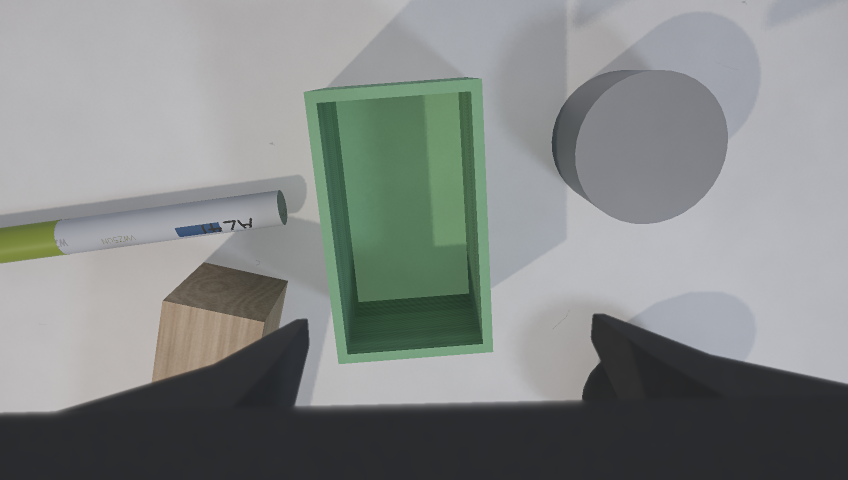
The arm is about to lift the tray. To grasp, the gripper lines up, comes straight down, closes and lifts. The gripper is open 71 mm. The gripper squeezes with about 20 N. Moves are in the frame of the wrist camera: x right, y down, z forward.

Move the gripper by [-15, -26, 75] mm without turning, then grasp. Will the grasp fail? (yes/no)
no

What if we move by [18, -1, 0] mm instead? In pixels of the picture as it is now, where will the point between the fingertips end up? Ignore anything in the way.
[524, 325]

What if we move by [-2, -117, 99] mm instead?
[434, 17]

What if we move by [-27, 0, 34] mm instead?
[359, 311]

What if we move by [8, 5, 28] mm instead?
[474, 331]
